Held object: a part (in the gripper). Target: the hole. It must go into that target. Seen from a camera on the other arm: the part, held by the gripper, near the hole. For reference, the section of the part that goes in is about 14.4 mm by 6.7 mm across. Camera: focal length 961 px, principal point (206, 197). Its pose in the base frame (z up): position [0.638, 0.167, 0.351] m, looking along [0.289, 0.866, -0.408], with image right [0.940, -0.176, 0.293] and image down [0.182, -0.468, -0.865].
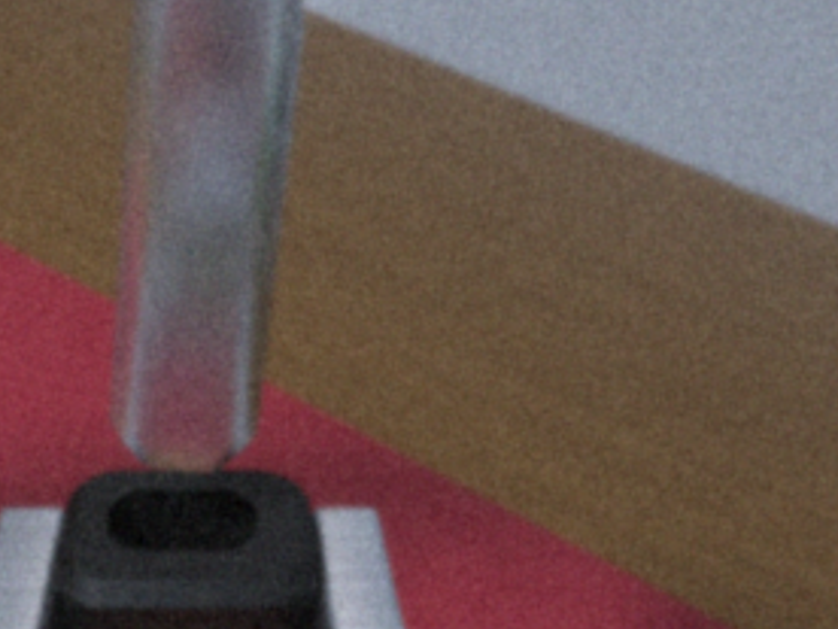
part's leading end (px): (180, 457)
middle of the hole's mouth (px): (182, 518)
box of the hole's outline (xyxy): [105, 488, 258, 551]
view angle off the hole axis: 43°
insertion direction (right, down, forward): [0.00, 0.88, 0.48]
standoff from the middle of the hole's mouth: 10.5 mm
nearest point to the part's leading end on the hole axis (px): (180, 442)
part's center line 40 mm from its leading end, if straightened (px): (174, 71)
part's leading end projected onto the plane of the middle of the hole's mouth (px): (182, 534)
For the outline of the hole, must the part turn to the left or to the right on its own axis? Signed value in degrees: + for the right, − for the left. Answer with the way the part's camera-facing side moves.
3
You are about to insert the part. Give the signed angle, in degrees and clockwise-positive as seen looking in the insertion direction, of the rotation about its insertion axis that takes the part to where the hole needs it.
-3°
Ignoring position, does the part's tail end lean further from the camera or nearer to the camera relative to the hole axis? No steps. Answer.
further
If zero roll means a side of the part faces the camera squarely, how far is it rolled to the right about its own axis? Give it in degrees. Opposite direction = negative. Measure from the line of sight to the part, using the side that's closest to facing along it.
-1
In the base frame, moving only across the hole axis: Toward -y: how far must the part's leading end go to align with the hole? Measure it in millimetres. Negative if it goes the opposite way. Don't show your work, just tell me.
-2.1
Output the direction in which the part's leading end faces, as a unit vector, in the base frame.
[0.19, -0.15, -0.97]
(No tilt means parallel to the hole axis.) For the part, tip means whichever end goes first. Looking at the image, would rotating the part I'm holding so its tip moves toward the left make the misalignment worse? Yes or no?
Yes
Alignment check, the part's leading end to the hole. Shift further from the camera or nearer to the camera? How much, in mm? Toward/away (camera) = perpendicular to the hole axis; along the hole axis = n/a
further, 2.1 mm
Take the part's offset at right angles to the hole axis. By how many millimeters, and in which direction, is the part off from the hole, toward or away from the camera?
2.1 mm toward the camera
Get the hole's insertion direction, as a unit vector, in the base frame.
[0.30, 0.00, -0.95]
